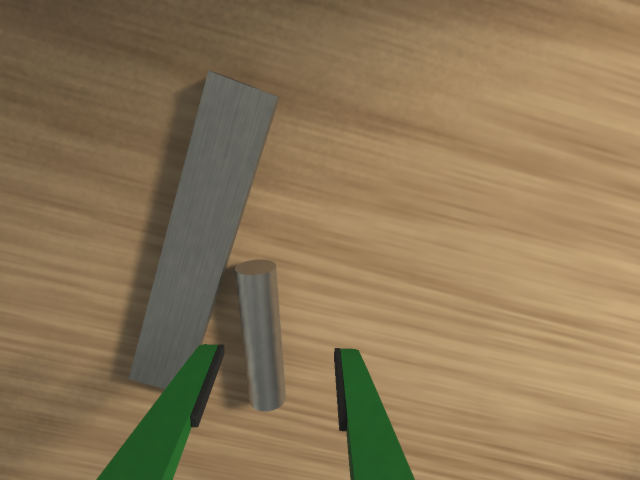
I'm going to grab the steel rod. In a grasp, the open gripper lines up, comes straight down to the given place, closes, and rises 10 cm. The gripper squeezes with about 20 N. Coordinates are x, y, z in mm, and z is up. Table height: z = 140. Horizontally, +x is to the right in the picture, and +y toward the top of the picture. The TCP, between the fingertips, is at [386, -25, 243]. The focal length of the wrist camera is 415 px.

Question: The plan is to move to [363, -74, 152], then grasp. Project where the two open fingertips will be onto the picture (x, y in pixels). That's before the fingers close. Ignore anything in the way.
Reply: [225, 332] and [291, 334]

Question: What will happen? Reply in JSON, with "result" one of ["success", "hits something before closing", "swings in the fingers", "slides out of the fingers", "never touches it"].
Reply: {"result": "success"}

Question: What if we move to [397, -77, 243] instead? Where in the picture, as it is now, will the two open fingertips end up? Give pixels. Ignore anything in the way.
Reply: [261, 455] and [359, 457]

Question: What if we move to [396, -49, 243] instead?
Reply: [255, 400] and [360, 403]

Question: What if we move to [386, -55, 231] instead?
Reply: [235, 391] and [332, 394]

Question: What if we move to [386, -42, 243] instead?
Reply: [227, 386] and [333, 389]
